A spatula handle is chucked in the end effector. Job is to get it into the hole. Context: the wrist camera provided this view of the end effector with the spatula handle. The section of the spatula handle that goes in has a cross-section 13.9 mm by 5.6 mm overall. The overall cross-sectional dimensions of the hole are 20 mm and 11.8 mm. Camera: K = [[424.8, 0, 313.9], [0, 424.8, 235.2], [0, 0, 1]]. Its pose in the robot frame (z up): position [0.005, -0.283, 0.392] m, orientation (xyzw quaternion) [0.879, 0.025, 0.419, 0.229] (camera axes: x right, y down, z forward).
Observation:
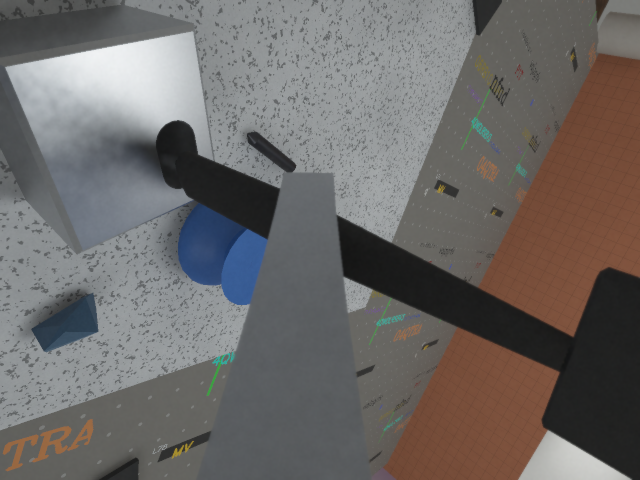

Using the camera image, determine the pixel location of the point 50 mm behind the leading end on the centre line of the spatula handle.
[309, 232]

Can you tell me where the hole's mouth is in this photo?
[179, 155]

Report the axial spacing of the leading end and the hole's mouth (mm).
1 mm

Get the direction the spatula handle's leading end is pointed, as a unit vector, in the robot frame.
[0.04, -0.09, -1.00]

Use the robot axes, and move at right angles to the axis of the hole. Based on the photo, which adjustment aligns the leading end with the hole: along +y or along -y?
+y

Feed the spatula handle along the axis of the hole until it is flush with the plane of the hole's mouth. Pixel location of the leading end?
[181, 170]

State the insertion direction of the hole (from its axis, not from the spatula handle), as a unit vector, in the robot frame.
[0.00, 0.00, -1.00]

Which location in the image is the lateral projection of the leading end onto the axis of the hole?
[180, 156]

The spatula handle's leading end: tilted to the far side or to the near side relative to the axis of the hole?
Far side

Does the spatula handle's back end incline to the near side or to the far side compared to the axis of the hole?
Near side

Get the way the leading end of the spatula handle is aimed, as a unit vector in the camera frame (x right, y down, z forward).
[-0.72, -0.34, 0.60]

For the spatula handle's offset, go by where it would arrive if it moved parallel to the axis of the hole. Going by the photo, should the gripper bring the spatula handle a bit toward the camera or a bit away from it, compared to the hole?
A bit toward the camera, 3 mm.

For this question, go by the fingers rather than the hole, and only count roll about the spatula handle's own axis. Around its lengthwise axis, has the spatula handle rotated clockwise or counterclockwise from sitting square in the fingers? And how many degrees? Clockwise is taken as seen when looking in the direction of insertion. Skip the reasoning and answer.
0.0°

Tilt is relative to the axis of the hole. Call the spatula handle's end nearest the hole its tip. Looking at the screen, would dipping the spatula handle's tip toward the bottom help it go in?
No

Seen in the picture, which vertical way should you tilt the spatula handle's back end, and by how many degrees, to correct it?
Down, 3.6°

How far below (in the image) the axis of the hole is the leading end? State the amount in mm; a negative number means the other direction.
3

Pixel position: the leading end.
[182, 171]
